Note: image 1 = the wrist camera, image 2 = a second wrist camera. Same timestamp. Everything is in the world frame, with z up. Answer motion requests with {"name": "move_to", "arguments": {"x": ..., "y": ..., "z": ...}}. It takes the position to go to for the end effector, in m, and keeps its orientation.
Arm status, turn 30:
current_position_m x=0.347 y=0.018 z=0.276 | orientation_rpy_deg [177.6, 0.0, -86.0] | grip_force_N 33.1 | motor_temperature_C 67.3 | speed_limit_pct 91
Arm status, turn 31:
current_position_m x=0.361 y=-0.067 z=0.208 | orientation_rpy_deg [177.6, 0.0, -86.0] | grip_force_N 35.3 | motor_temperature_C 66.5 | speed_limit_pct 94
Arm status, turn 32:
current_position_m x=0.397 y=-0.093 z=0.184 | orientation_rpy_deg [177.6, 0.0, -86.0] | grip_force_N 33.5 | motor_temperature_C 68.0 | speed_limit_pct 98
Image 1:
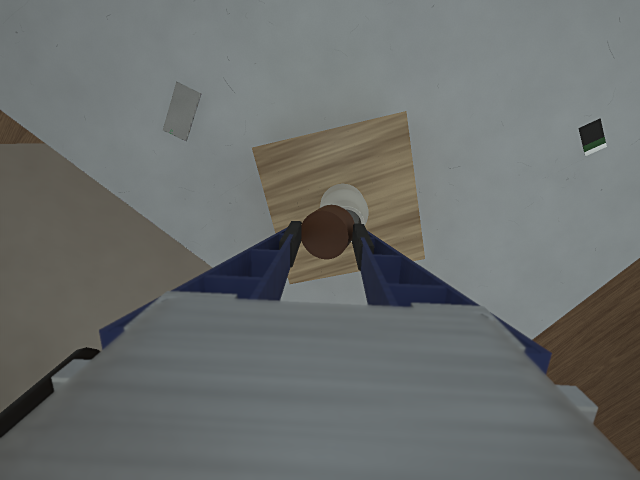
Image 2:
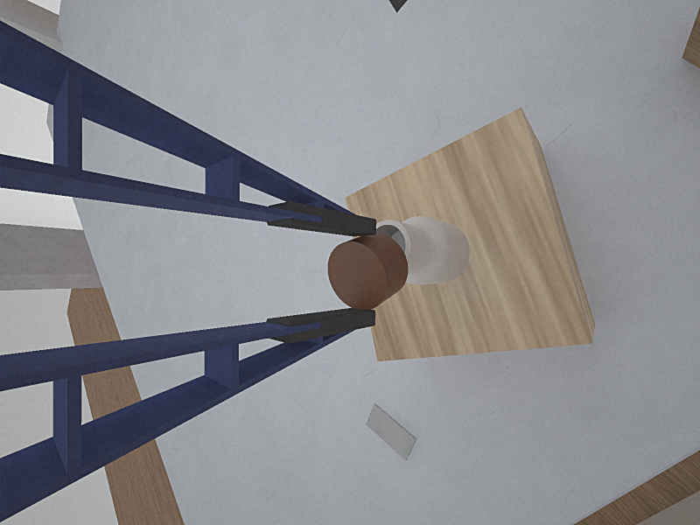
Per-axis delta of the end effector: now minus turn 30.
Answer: x=0.050 y=-0.111 z=-0.092
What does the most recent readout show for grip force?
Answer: 33.5 N
